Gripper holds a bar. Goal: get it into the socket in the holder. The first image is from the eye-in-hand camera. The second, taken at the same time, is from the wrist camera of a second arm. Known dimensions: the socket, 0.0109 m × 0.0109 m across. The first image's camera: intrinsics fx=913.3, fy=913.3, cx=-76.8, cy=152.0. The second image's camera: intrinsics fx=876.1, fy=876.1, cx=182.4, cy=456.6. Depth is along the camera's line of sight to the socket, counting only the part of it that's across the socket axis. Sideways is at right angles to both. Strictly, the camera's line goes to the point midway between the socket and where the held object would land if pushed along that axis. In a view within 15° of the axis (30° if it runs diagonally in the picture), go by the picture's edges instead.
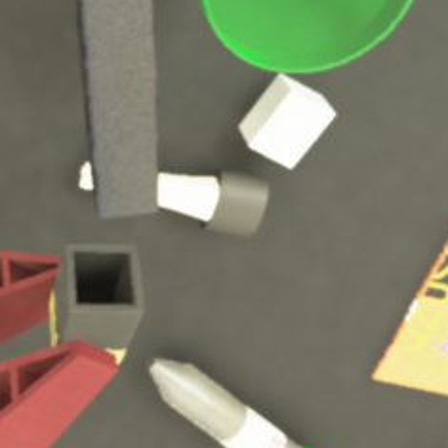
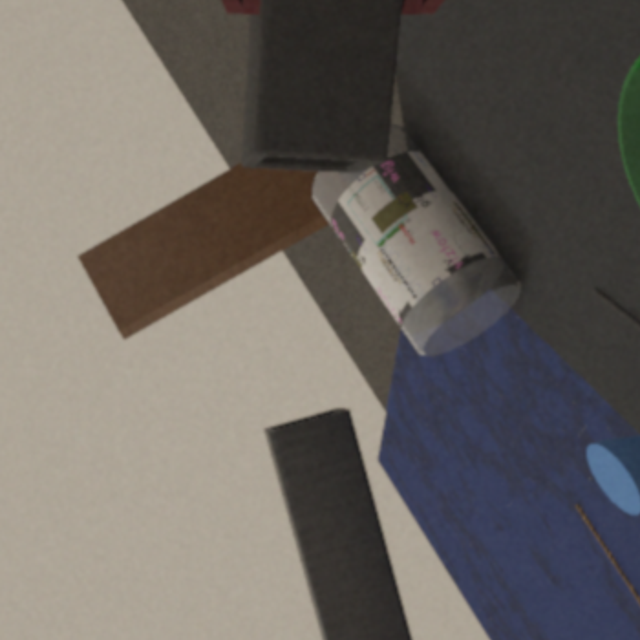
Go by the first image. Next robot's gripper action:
Tilt the bar's tail end 15° to the right and 14° toward the viewer, pivoting on its tip. Turn it 3° clockwise, as seen from its tail end. Shift the bar 1.1 mm to the right and 1.3 mm toward the viewer. Then slide it straight in.
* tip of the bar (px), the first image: [124, 194]
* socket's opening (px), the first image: [103, 276]
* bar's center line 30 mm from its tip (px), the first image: [115, 45]
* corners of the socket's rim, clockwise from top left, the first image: [73, 250], [129, 251], [134, 303], [76, 302]
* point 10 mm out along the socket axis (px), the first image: [111, 254]
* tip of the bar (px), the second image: [304, 419]
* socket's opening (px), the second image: [310, 164]
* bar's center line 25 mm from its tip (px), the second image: [358, 612]
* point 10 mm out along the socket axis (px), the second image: [303, 252]
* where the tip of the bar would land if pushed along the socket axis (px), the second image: [324, 164]
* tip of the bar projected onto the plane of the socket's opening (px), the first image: [99, 269]

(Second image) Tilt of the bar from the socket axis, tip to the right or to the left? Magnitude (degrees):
left, 20°

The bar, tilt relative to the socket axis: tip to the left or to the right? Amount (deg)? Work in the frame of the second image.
left, 20°
